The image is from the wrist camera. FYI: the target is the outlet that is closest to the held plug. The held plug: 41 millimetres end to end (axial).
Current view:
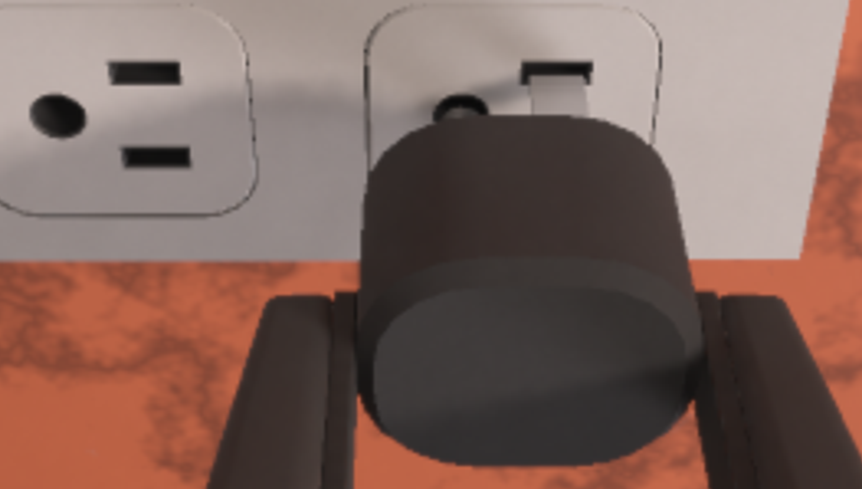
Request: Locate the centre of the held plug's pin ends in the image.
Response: (510, 120)
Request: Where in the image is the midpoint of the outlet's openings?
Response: (510, 116)
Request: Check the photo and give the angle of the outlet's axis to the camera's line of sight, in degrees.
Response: 38
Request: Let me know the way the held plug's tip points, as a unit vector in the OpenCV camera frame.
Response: [0.00, -0.58, 0.82]
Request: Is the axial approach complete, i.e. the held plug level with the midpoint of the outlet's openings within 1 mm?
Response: Yes
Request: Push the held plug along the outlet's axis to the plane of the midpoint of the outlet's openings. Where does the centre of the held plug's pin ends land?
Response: (510, 119)
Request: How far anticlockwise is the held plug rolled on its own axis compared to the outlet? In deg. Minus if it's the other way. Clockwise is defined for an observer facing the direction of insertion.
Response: 0
